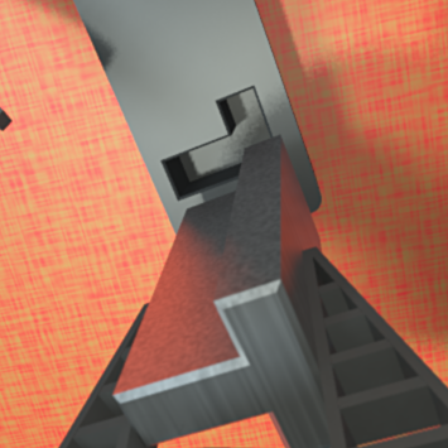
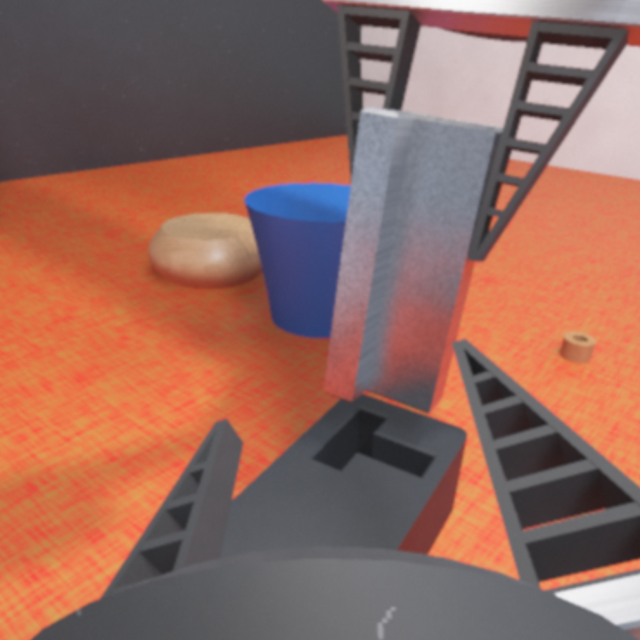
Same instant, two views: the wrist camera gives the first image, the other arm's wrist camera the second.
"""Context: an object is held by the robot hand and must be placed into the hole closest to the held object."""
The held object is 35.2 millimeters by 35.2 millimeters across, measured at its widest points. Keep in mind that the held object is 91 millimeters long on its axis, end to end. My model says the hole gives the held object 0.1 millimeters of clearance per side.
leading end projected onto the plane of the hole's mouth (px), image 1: (249, 195)
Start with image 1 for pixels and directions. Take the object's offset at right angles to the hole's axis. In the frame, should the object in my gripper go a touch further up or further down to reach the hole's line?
up
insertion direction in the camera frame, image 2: [-0.05, 0.86, 0.50]
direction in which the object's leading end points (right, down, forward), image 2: [-0.13, 0.89, 0.43]
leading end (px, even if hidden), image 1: (247, 206)
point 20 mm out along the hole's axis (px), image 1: (214, 174)
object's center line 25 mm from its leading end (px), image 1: (242, 239)
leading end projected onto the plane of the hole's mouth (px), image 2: (386, 423)
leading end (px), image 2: (389, 391)
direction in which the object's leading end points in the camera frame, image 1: [0.06, -0.44, 0.90]
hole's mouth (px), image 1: (221, 161)
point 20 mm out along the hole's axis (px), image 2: (385, 399)
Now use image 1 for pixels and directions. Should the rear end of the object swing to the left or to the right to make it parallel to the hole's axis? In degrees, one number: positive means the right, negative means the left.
0
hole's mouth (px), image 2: (381, 446)
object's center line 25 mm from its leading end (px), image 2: (402, 327)
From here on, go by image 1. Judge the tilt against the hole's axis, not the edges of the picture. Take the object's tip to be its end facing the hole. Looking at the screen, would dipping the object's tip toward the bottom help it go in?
Yes
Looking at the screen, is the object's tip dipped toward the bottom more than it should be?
No
